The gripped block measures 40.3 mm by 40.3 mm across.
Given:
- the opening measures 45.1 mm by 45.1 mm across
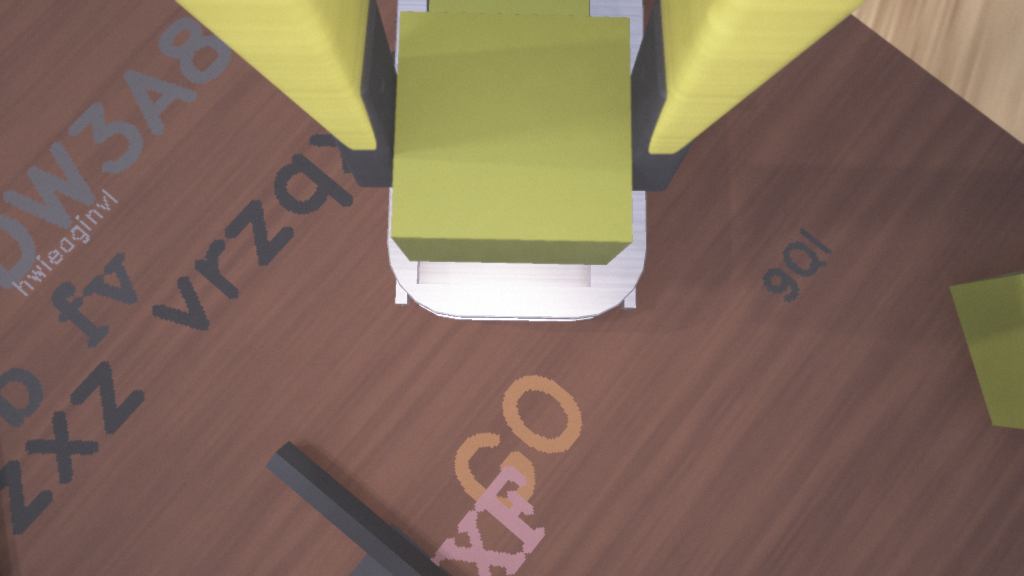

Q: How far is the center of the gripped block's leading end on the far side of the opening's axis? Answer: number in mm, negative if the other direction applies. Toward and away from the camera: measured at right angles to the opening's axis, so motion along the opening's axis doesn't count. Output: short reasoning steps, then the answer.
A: Lower end at [509, 168], opening at [505, 200]
Gap along the axis ≈ 31.5 mm
Pushed straight in, it lands at [505, 208]
Its miss has a component of 7.4 px nearer to the camera
Scale that way ≈ 3.69 px/mm
Offset = 7.4 / 3.69 = 2.0 mm
=> -2.0
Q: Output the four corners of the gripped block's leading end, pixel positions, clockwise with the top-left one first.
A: [416, 75], [604, 80], [606, 265], [409, 261]
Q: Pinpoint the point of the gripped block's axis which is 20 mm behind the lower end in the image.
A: [513, 130]
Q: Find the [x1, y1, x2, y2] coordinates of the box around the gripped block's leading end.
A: [409, 75, 606, 265]
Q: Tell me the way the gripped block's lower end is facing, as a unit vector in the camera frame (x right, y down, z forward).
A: [-0.02, 0.13, 0.99]
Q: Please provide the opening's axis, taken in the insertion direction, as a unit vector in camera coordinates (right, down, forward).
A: [-0.02, 0.13, 0.99]
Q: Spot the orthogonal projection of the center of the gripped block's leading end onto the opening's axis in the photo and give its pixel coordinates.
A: [509, 159]
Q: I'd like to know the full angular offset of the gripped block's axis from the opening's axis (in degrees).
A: 0 degrees
